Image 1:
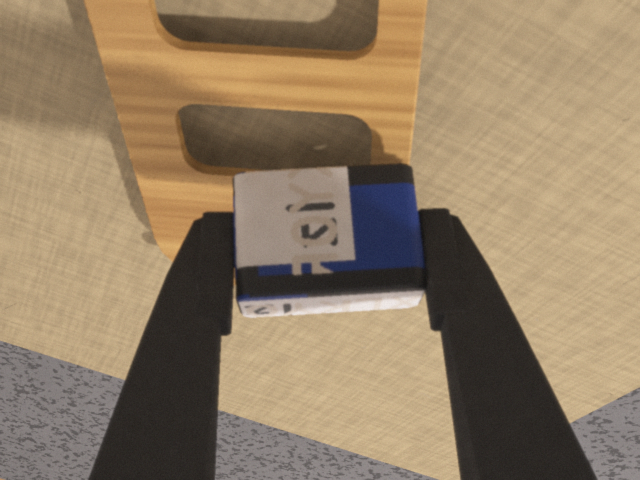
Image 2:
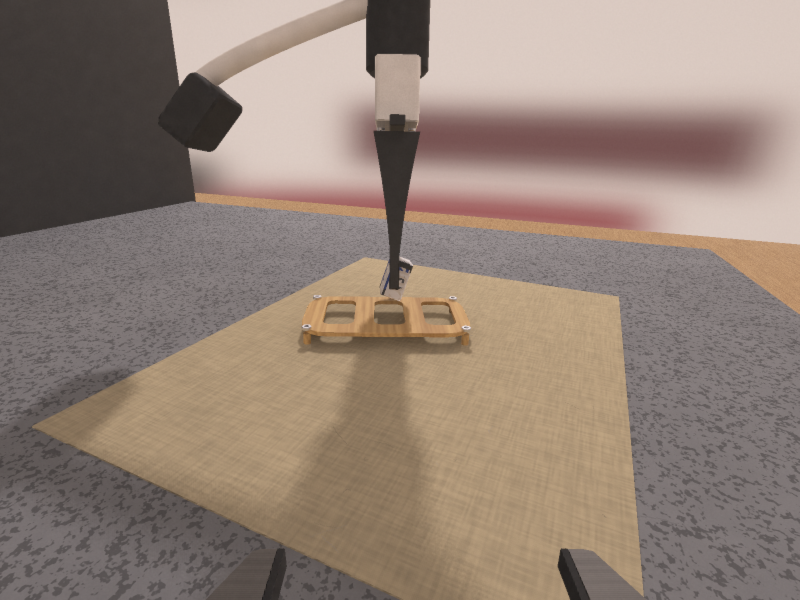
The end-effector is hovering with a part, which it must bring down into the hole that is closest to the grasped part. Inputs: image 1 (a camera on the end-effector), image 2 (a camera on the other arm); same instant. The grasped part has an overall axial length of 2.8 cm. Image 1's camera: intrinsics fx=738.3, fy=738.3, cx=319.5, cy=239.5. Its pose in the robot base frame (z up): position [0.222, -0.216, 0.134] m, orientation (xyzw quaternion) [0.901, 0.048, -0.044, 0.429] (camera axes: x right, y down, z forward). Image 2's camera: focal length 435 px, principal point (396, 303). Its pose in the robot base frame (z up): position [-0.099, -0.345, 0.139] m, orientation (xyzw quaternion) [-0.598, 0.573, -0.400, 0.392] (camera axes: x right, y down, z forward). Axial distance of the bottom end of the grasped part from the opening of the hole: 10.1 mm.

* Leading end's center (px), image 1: (322, 182)
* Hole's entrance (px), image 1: (274, 146)
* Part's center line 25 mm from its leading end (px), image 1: (330, 289)
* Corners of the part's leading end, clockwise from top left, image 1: (234, 172), (411, 162), (403, 191), (240, 200)
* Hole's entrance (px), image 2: (389, 311)
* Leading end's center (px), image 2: (389, 293)
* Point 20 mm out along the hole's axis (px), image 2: (389, 286)
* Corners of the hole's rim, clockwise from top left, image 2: (374, 300), (402, 300), (405, 324), (374, 324)
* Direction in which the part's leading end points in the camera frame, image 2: [-0.34, 0.93, 0.17]
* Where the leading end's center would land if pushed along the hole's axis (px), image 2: (389, 305)
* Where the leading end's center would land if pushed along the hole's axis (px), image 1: (327, 151)
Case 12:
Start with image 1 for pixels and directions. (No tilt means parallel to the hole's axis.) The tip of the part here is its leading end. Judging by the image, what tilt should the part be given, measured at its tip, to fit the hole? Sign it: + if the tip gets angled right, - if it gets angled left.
13°
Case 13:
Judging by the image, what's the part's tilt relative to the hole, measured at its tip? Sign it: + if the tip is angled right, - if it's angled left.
-13°
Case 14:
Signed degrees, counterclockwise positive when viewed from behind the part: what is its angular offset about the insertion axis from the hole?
-2
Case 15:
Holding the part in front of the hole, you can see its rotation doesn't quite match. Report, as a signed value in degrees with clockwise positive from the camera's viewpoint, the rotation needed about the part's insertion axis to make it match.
-2 degrees
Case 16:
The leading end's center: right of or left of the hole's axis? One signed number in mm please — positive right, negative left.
12.4
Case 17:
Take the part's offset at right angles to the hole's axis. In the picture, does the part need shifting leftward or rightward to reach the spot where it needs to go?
It needs shifting leftward.
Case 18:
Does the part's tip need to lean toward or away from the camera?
It needs to lean away from the camera.
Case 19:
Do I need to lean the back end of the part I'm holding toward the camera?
Yes.
